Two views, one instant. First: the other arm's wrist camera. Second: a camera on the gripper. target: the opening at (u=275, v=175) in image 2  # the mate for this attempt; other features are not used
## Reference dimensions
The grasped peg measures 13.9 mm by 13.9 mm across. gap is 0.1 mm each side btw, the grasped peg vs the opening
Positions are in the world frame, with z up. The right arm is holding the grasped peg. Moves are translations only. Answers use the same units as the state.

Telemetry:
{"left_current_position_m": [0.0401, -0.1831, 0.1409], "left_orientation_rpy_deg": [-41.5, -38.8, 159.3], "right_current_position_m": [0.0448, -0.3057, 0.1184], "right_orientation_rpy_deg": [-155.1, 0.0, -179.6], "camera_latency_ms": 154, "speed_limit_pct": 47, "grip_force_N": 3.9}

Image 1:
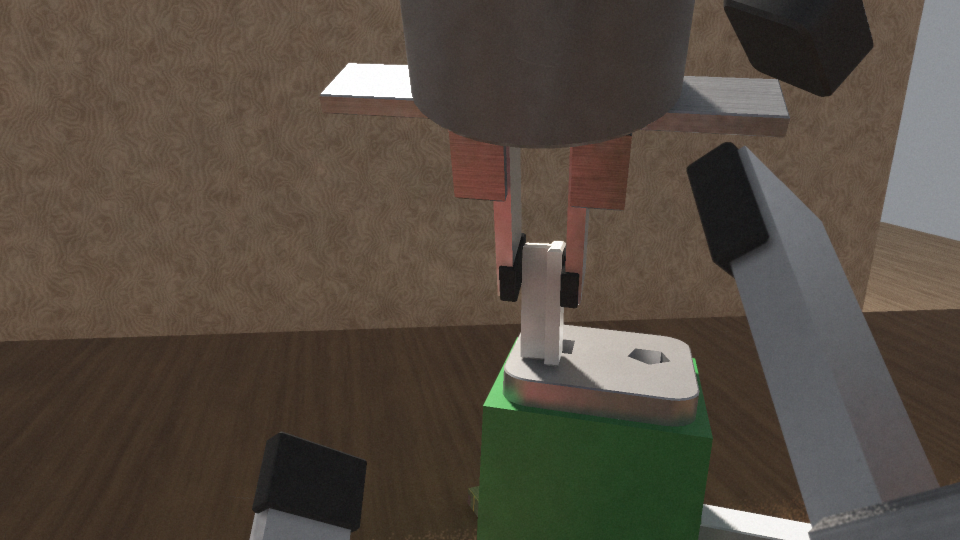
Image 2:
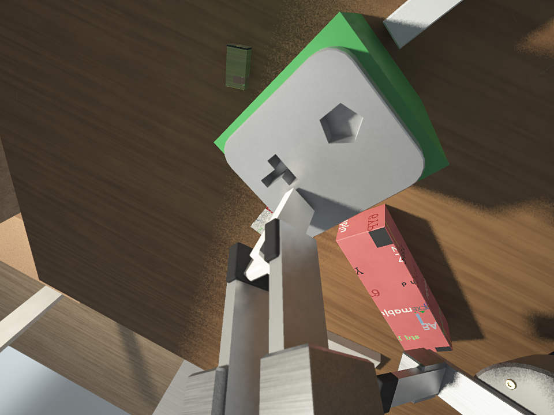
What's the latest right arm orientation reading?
[-155.1, 0.0, -179.6]

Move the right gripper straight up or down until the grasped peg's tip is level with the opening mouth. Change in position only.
[0.0000, 0.0000, -0.0004]
